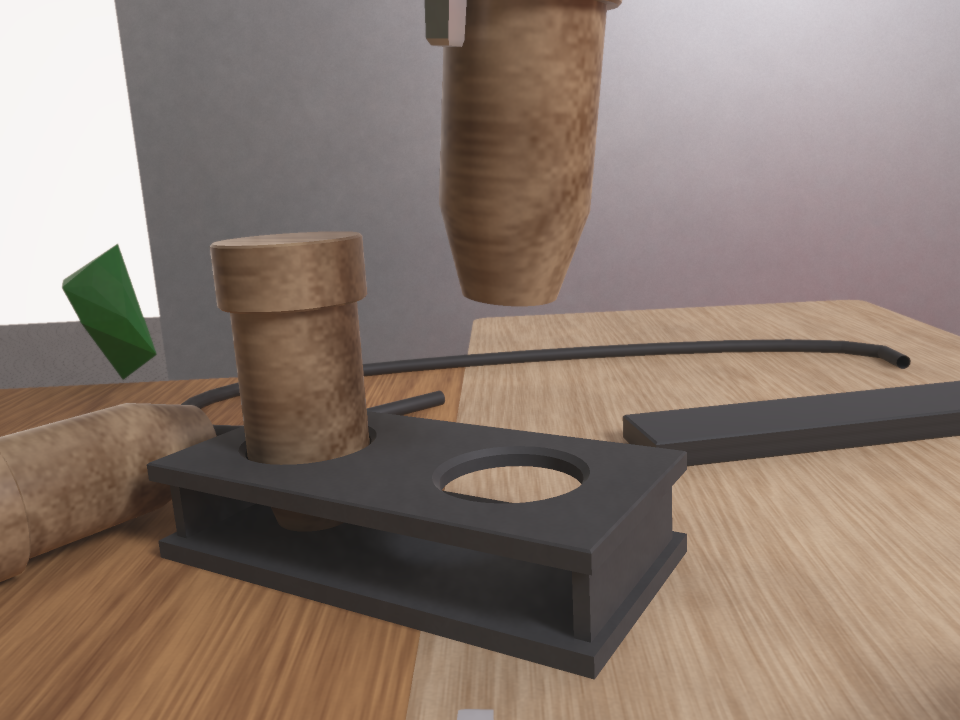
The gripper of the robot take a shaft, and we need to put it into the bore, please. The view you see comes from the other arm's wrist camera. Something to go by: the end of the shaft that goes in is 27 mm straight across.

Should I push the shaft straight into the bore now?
Not yet. Swing the shaft's back end 6° to the left and 4° further from the camera, pivoting on its lower end. Shift the shaft 1 mm to the left. Then push it straight in.
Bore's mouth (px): (510, 472)
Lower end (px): (509, 294)
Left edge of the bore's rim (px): (438, 475)
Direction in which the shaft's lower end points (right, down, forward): [-0.04, 0.95, 0.30]
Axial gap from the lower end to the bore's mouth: 35 mm
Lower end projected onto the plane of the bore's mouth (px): (517, 471)
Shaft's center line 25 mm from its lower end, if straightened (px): (502, 155)
